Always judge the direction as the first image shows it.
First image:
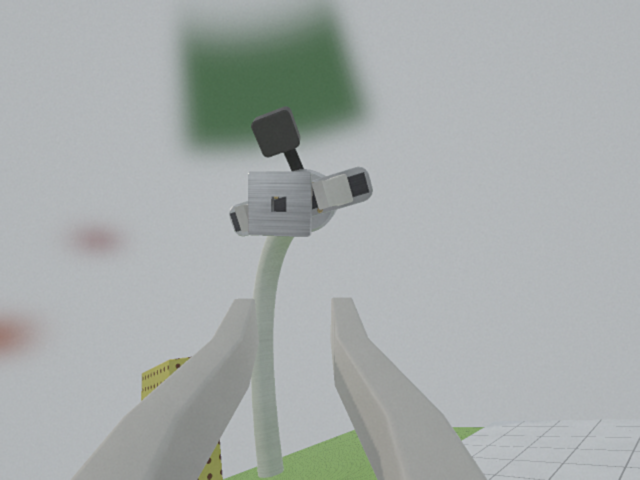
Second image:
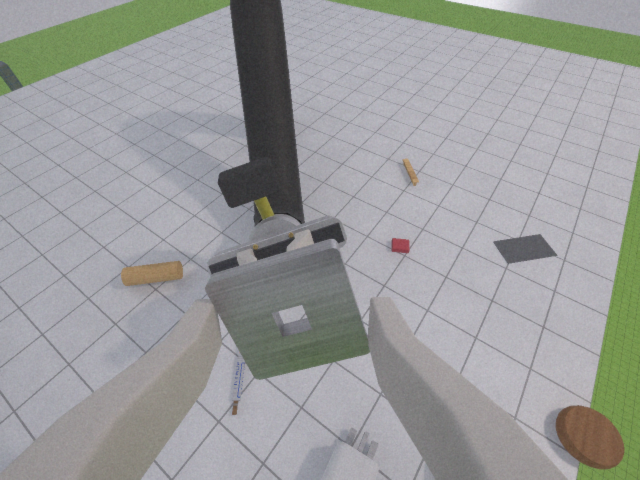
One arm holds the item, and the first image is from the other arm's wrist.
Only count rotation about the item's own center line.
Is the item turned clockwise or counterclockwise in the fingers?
clockwise
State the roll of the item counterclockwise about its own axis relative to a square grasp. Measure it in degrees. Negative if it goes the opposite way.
-17
